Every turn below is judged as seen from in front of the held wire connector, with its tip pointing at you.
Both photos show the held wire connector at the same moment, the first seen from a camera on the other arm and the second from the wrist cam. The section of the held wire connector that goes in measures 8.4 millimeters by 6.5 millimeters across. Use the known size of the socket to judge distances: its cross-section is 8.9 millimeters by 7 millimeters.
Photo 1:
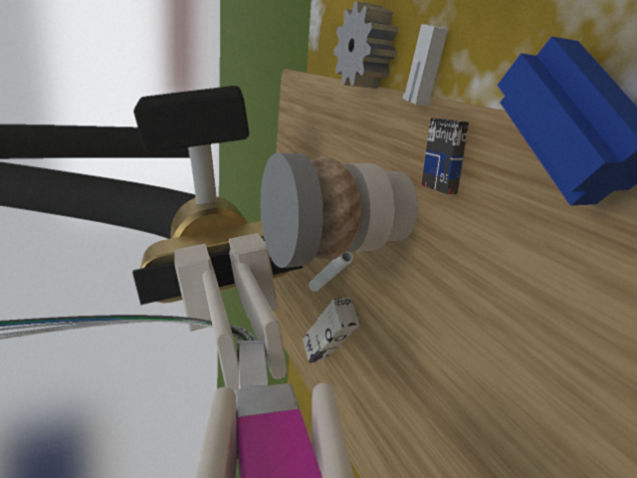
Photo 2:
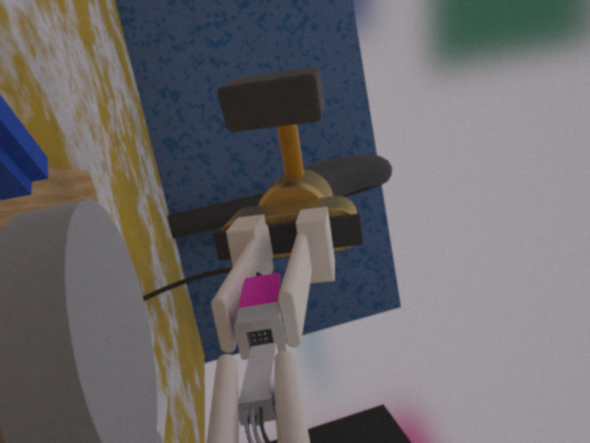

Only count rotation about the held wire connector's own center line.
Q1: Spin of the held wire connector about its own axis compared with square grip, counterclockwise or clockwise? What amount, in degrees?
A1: Clockwise, 12°
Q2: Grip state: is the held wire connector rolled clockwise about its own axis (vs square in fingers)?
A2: Yes
